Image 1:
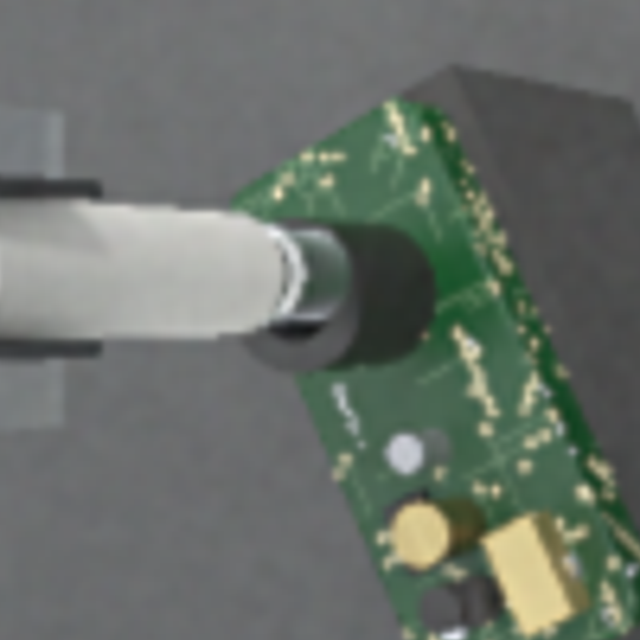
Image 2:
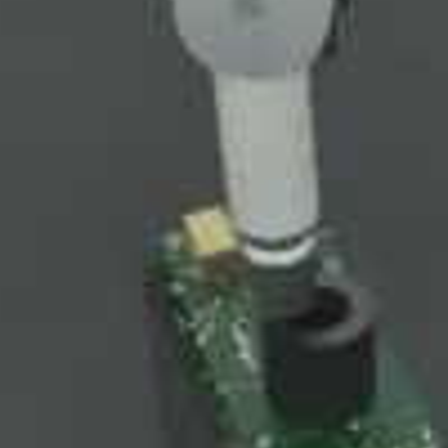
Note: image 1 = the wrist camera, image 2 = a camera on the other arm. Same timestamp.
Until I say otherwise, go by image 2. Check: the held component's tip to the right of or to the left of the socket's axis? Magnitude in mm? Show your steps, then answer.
Tip at (283, 298), socket at (316, 308)
Gap along the axis ≈ 3.1 mm
Pushed straight in, it lands at (284, 316)
Its miss has a component of 32.4 px to the left
Scale that way ≈ 7.73 px/mm
Offset = 32.4 / 7.73 = 4.2 mm
Answer: left, 4.2 mm

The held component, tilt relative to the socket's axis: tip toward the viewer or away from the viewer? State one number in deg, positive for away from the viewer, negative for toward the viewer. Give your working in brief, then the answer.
If it were straight, the held component would be seen about 50° from end-on
It's seen about 49° from end-on
Its back end leans 50 - 49 = 1° toward the viewer, so its tip points away from the viewer
Answer: 1
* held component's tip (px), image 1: (312, 275)
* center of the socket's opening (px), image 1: (294, 296)
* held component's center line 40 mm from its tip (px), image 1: (44, 269)
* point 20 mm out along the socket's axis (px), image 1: (170, 299)
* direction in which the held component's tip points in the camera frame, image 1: [0.34, 0.01, 0.94]
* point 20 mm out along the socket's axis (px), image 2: (311, 183)
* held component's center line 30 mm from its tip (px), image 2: (263, 103)
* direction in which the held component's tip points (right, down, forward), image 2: [0.05, 0.64, 0.77]
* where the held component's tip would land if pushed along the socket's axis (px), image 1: (329, 275)
